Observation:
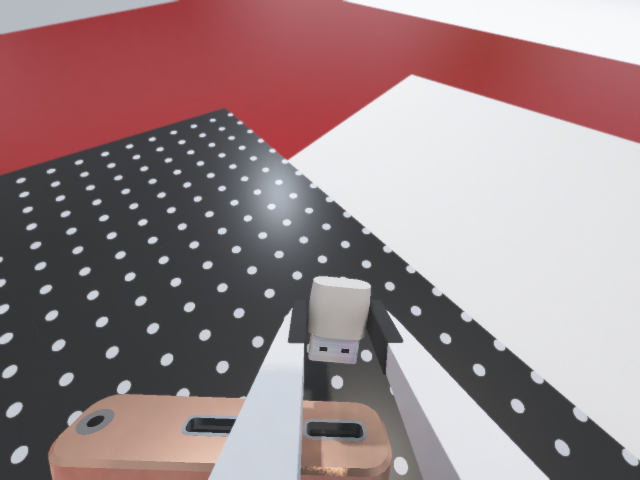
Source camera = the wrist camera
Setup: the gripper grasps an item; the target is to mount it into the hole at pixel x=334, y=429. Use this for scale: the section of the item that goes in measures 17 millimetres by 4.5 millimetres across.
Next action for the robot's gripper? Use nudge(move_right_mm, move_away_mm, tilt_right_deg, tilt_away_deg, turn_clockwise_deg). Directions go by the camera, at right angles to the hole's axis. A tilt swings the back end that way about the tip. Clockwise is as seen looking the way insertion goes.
nudge(2.3, -14.1, -4, -2, 1)
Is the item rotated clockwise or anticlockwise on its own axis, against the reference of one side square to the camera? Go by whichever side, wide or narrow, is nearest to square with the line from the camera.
Anticlockwise
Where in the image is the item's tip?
x=332, y=358
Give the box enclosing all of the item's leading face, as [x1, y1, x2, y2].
[308, 353, 356, 364]
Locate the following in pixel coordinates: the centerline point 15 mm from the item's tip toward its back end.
x=337, y=319
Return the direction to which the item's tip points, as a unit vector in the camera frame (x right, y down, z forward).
[-0.11, 0.98, 0.18]
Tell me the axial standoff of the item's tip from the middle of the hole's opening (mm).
14.9
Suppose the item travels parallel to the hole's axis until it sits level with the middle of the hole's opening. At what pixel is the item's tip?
x=329, y=395
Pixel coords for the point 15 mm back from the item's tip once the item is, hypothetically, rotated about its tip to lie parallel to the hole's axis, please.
x=334, y=319
